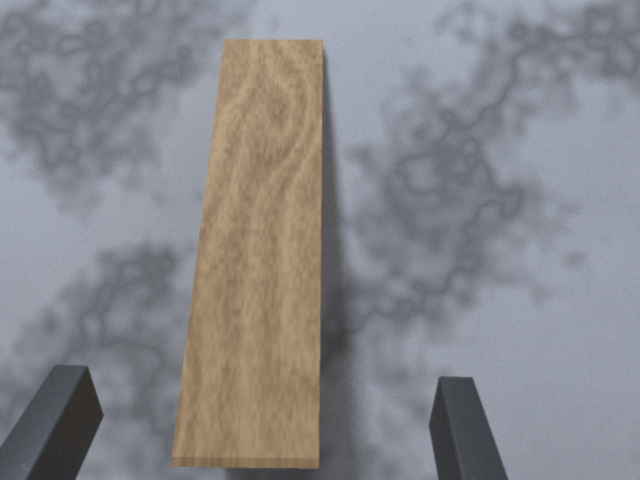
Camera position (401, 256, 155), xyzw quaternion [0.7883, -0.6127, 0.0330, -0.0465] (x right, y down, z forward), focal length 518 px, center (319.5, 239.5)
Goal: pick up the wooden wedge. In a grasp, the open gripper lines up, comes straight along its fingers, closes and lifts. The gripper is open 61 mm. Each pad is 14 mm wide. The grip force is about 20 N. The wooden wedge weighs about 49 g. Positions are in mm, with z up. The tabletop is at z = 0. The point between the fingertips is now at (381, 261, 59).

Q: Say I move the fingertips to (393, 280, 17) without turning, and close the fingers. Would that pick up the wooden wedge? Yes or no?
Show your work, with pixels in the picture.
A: Open fingertips: (110, 300) and (341, 307)
Their height above the table: 17 mm
Way in: clear.
The fingers overlap it by 39 mm from their tips.
Width at the pads: 31 mm
Once gripped, the pads press on it head-on.
Weight: about 49 g
Center of mass: (264, 277)
The pads can hold that.
Answer: Yes
